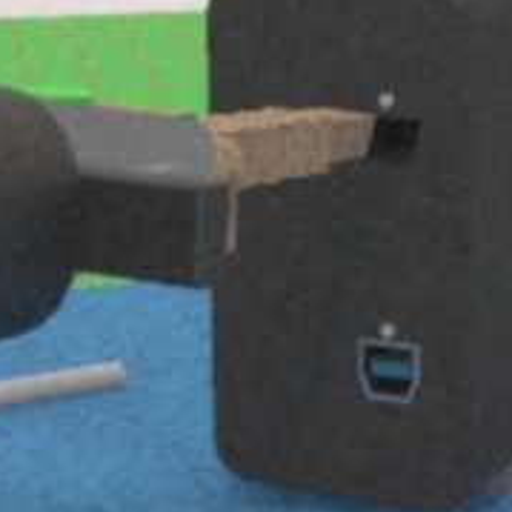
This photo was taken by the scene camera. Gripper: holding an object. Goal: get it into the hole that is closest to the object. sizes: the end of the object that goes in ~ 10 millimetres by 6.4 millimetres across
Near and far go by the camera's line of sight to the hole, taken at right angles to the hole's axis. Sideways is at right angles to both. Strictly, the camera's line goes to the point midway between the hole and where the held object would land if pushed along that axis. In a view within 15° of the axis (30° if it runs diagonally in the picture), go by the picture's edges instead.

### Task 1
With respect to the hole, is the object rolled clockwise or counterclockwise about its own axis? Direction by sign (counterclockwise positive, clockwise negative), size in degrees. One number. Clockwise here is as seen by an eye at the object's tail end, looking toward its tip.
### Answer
-1.6

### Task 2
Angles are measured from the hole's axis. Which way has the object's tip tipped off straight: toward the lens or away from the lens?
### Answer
Toward the lens, by 2.2°.

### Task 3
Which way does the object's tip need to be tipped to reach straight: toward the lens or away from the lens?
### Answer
Away from the lens, by 2.2°.

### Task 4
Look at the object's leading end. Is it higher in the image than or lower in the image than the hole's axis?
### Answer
Higher

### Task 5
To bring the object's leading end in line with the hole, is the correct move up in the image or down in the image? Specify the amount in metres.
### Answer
Down, 0.0038 m

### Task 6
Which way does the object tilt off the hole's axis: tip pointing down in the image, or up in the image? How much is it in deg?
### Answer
Down, 7.6°

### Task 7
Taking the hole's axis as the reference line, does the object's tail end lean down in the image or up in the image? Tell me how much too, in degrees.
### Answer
Up, 7.6°

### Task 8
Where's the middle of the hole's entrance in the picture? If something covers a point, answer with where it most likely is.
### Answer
[387, 141]

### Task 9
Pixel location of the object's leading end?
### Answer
[347, 132]

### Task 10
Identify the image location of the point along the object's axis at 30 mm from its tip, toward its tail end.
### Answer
[240, 149]

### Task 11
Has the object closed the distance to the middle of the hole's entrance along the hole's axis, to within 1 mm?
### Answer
No

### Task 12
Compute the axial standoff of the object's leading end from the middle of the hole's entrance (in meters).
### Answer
0.0096 m

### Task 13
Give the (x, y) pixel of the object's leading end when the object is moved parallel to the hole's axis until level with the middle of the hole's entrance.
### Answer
[374, 120]
